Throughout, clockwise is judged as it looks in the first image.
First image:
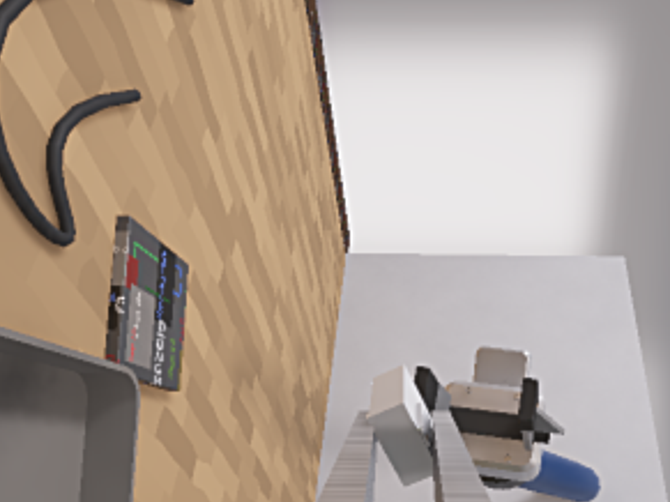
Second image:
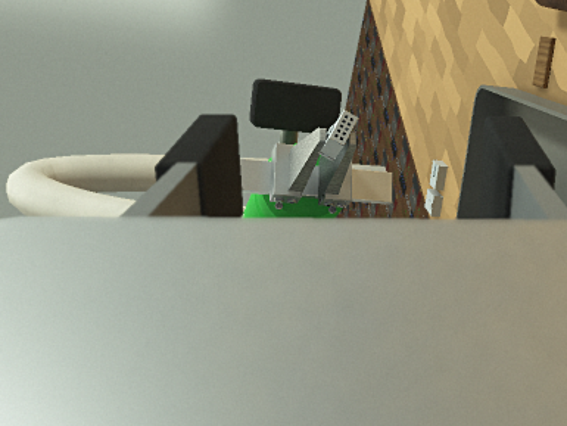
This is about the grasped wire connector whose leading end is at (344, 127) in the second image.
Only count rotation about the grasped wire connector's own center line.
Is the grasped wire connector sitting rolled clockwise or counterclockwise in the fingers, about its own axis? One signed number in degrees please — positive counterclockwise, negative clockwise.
25

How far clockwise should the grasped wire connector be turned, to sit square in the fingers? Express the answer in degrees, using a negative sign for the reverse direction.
25
